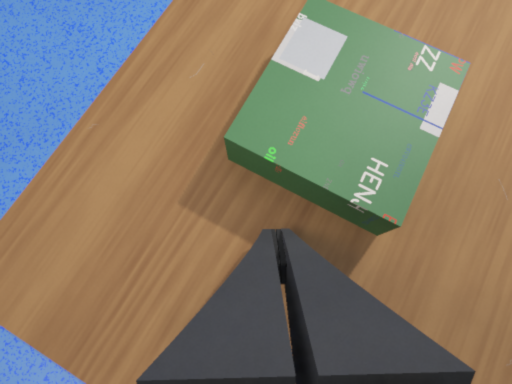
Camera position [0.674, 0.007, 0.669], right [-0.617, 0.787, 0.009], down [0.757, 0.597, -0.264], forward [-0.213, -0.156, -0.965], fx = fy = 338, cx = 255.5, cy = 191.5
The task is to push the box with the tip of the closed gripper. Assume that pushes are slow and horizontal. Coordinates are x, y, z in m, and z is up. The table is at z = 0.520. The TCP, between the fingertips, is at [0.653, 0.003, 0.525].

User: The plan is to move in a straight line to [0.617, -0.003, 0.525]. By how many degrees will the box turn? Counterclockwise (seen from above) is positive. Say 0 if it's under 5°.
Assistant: 0

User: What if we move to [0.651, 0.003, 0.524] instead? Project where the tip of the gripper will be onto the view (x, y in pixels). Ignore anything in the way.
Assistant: [278, 234]

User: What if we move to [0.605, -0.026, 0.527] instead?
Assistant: [288, 117]

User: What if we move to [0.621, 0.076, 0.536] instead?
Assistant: [482, 289]
